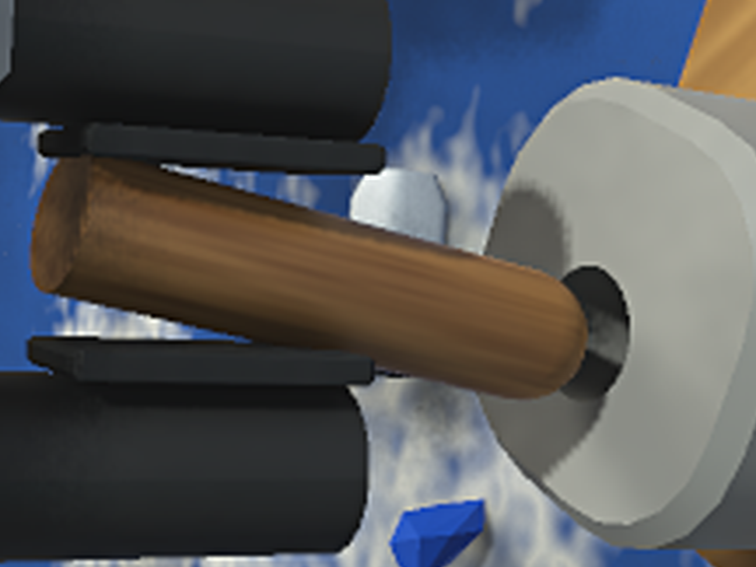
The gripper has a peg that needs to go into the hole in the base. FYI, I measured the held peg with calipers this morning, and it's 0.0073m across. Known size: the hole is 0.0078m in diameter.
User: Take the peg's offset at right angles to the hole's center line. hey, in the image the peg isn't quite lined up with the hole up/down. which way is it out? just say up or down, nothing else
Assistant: down
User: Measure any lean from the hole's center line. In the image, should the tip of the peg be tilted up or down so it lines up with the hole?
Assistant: up
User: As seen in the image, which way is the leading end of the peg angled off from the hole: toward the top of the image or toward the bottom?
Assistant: bottom
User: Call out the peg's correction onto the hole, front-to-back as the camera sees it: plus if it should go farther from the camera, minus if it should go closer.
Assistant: +0.7 mm
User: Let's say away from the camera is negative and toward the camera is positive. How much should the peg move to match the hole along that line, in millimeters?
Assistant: -0.7 mm
